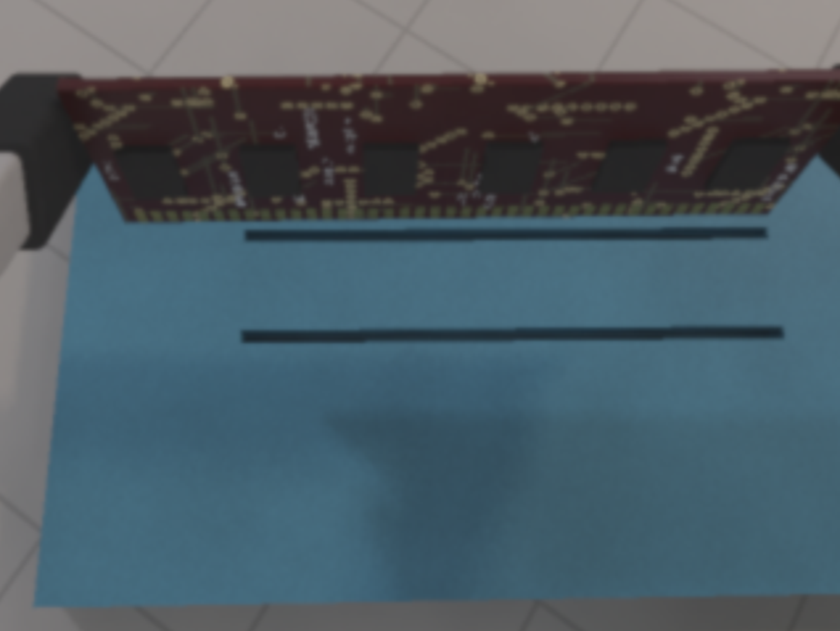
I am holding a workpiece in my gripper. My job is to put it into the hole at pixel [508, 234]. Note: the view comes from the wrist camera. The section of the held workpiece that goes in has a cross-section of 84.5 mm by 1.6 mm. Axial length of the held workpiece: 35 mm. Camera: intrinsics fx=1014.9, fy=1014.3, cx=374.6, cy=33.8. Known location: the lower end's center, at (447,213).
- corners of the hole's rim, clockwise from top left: (254,229), (756,227), (758,239), (254,242)
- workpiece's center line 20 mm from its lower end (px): (457,144)
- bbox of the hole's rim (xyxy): [254, 227, 758, 242]
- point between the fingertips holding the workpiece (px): (457,116)
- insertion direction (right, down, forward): [-0.03, 0.39, 0.92]
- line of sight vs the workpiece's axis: 24 degrees
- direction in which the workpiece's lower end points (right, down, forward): [0.00, 0.55, 0.84]
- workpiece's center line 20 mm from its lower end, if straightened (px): (464,173)
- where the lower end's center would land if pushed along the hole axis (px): (428,257)

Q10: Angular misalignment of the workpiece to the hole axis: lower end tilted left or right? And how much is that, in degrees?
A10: 2 degrees right

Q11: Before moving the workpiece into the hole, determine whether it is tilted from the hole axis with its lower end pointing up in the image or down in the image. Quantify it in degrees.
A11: 10 degrees down

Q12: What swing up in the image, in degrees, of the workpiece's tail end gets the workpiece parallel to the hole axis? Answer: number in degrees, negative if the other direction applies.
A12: -10

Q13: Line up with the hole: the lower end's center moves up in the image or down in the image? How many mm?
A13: 3.8 mm up

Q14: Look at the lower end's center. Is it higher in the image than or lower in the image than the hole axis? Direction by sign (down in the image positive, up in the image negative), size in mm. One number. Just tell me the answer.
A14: 3.8
